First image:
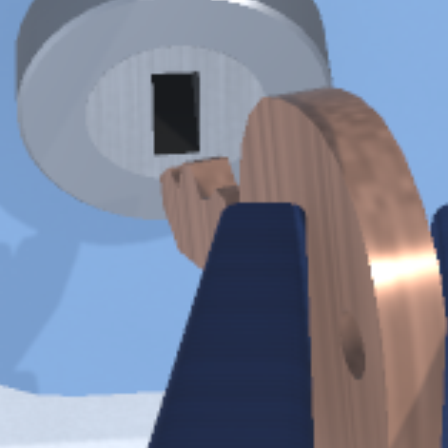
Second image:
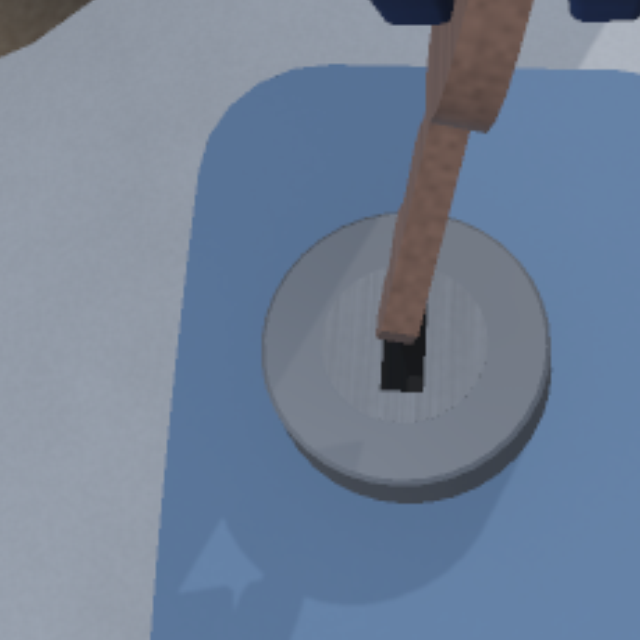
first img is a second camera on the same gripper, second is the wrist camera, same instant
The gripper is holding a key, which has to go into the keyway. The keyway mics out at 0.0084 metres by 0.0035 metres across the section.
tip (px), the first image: (179,187)
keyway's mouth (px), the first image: (176,113)
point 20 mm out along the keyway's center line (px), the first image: (193,313)
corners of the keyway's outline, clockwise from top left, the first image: (151,73), (198,71), (199,152), (154,155)
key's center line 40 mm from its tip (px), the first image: (371,329)
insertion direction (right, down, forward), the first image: [-0.07, -0.76, 0.65]
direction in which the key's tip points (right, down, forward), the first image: [-0.29, -0.26, 0.92]
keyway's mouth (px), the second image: (404,342)
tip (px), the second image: (394,331)
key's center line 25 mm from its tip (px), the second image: (461,54)
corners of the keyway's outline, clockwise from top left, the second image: (385,294), (428,295), (423,392), (380,391)
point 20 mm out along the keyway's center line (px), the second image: (379,248)
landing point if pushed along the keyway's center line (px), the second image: (401,358)
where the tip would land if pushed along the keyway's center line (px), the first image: (174,127)
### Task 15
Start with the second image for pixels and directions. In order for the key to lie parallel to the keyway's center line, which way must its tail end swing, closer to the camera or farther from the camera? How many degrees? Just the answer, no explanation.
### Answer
closer, 28 degrees
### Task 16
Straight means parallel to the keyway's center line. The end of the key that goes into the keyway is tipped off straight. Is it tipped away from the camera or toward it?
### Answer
toward
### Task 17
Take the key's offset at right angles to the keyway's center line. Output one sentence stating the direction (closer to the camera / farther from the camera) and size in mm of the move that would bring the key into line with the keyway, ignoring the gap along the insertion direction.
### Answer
Move it 1.2 mm farther from the camera.
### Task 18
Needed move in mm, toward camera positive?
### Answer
-1.2 mm
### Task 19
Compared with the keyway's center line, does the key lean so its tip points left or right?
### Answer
left
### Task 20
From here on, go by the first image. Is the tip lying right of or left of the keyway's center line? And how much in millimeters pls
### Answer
left, 0.2 mm
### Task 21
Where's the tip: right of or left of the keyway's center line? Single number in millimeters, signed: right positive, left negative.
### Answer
-0.2
